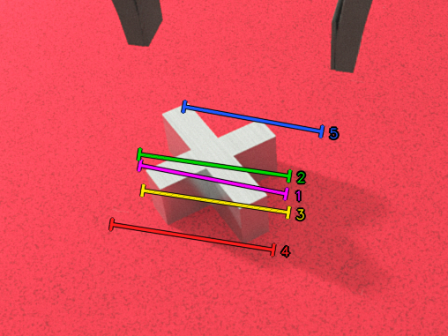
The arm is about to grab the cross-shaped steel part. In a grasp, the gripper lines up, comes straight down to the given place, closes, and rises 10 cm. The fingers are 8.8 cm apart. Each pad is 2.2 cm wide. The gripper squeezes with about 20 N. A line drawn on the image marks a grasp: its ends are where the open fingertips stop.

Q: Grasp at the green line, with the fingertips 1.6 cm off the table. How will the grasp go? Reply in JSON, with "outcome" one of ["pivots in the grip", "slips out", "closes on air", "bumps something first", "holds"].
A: {"outcome": "holds"}
